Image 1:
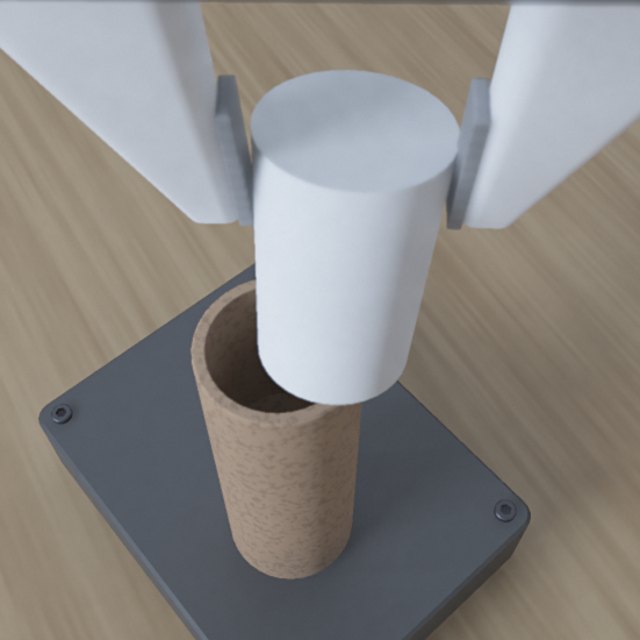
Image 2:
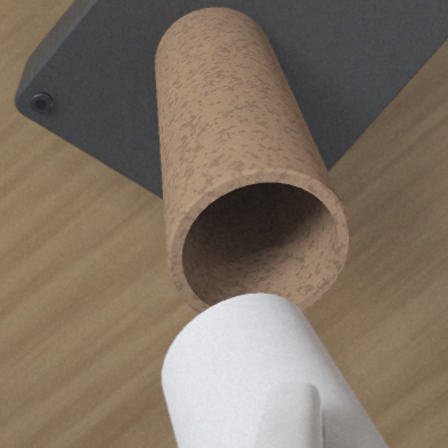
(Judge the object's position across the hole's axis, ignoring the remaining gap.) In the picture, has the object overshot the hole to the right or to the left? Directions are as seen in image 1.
It has overshot to the right.
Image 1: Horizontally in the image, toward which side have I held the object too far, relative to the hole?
The right.
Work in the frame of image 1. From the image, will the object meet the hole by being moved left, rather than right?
Yes
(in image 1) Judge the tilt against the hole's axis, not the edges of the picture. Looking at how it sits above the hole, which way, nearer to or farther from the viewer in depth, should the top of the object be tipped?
Toward the viewer
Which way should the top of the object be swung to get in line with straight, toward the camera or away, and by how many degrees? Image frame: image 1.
Toward the camera, 10°
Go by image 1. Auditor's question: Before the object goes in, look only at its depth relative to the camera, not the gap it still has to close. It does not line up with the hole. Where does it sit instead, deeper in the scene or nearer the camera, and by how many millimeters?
Nearer the camera, 6 mm
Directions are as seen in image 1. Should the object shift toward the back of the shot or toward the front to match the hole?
Toward the back
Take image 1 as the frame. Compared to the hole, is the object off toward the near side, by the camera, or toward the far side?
Toward the near side, 6 mm.
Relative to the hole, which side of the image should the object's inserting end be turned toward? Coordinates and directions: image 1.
Right
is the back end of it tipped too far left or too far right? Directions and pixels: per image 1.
right
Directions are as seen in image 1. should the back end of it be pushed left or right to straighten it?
left
